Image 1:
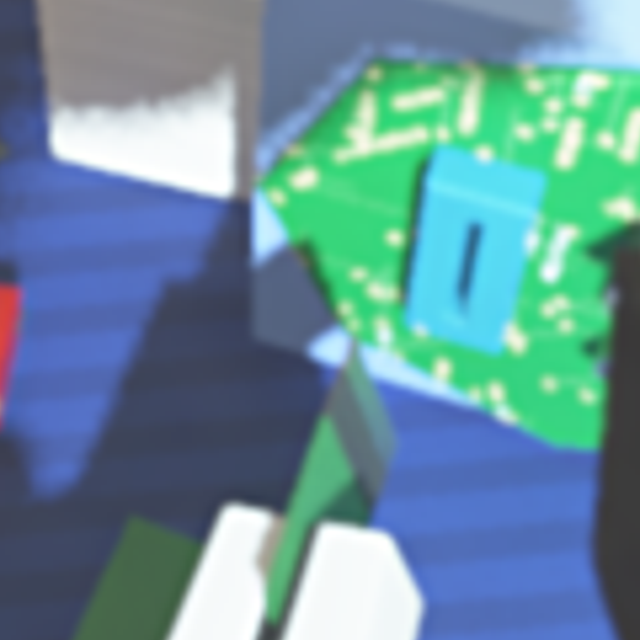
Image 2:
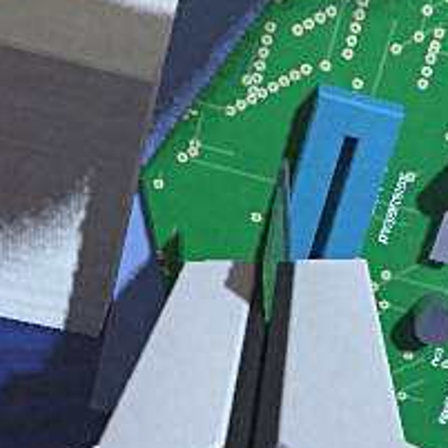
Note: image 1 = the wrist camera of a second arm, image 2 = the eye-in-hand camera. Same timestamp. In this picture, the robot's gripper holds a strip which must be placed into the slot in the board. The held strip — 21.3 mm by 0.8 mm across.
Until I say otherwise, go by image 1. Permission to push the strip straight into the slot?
No. Tilt the strip's back end 2° away from the camera, pivoting on its leading end. Roll it 17° clockwise, as seen from its back end. Move the strip 0.52 cm right and 0.17 cm away from the camera. Then guide it straight in.
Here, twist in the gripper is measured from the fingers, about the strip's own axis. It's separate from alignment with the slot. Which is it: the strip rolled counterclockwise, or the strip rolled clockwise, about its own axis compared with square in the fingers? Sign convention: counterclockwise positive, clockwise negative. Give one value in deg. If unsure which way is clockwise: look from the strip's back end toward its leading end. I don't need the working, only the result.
0
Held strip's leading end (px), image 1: (375, 390)
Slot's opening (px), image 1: (464, 273)
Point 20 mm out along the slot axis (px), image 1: (414, 428)
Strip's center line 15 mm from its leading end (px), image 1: (333, 512)
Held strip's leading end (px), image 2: (288, 245)
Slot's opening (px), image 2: (328, 213)
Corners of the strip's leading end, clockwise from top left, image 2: (281, 160), (288, 160), (294, 325), (287, 325)
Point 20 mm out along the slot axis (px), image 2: (324, 278)
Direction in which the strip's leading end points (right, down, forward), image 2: [-0.01, -0.35, 0.94]
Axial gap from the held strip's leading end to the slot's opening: 1.81 cm
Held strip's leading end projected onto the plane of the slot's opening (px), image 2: (296, 190)
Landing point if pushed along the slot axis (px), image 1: (422, 251)
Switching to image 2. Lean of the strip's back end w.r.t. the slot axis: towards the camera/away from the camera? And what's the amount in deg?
Towards, 2°
